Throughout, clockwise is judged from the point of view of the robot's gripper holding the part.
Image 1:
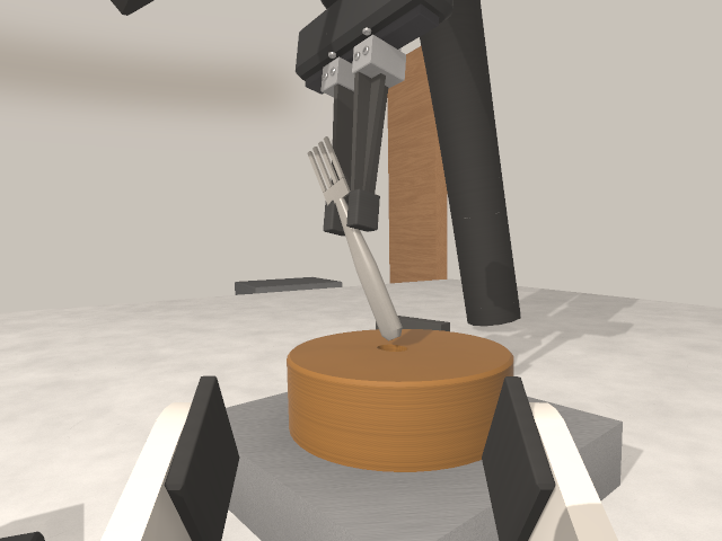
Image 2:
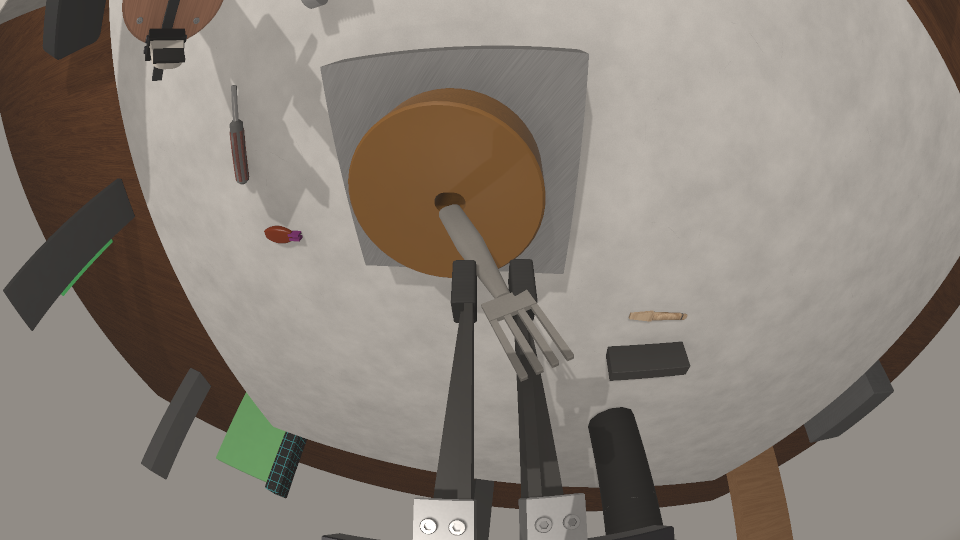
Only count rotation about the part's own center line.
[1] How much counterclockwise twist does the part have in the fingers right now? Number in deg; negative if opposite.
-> 10
